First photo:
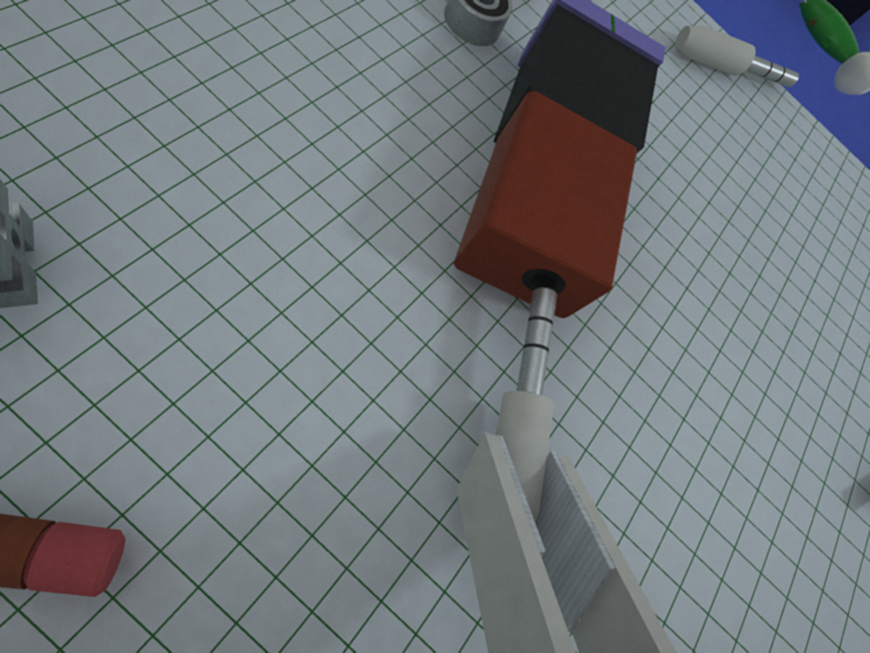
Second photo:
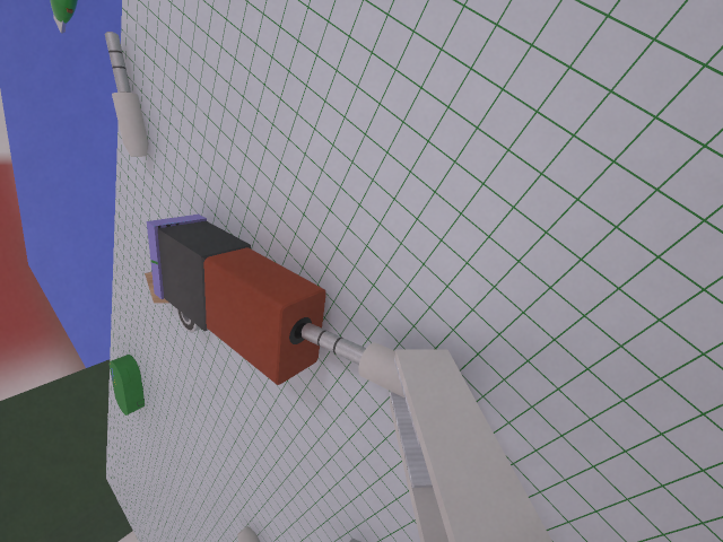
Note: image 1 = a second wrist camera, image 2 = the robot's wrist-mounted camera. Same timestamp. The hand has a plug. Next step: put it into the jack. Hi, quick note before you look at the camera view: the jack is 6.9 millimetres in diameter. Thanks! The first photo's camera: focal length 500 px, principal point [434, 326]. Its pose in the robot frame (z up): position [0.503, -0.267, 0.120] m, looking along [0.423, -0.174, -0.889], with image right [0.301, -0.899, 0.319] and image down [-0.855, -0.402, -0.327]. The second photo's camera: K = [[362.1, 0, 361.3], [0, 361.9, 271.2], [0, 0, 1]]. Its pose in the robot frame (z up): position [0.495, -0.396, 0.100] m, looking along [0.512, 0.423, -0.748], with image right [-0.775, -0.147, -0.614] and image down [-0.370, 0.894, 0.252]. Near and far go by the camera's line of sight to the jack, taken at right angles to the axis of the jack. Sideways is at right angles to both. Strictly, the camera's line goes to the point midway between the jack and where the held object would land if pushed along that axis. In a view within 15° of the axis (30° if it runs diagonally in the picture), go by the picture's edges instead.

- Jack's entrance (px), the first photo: [543, 282]
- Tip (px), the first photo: [545, 290]
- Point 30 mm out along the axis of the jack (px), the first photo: [517, 383]
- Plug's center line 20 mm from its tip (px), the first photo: [534, 360]
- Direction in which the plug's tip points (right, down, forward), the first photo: [0.22, -0.91, 0.36]
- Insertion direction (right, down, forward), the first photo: [0.30, -0.85, 0.42]
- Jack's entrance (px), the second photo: [300, 330]
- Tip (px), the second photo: [305, 329]
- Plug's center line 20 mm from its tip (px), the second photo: [346, 348]
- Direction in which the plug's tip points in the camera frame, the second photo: [-0.82, -0.26, 0.52]
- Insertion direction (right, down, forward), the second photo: [-0.78, -0.37, 0.51]
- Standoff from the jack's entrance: 2 mm
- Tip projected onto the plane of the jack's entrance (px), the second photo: [301, 327]
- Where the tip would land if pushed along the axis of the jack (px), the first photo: [546, 284]
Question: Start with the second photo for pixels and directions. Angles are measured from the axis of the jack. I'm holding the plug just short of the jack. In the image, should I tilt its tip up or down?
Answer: Up
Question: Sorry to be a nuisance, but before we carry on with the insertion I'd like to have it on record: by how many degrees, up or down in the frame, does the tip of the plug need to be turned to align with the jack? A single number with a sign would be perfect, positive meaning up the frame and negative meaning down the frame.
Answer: +6°
